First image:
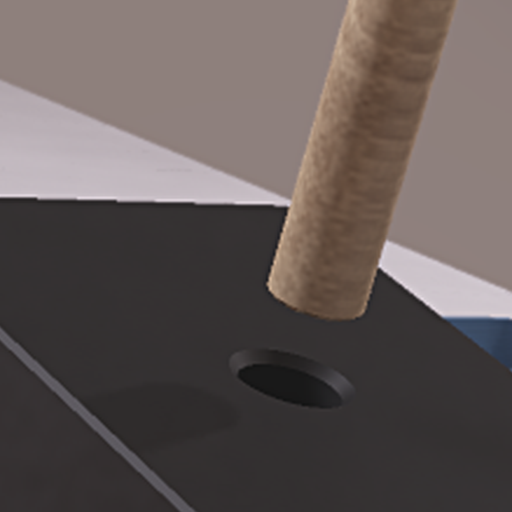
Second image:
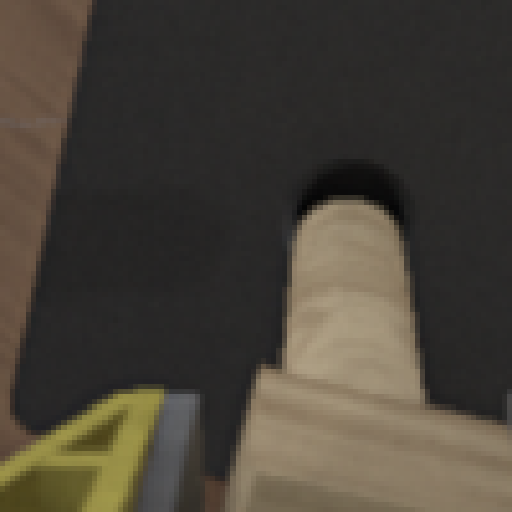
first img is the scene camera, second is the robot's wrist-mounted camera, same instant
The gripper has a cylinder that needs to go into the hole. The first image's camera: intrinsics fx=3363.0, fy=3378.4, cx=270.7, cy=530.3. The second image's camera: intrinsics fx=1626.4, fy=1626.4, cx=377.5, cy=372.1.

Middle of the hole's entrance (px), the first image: (292, 378)
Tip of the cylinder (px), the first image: (314, 301)
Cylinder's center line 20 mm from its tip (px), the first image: (367, 121)
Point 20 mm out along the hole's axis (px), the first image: (343, 202)
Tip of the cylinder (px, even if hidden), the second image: (348, 252)
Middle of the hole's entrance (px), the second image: (350, 225)
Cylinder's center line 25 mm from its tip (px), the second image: (350, 338)
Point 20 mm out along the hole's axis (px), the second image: (351, 284)
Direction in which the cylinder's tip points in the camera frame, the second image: [-0.02, -0.35, 0.94]
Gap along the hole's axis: 9.0 mm
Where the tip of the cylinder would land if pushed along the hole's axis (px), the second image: (347, 227)
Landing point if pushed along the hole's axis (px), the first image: (292, 379)
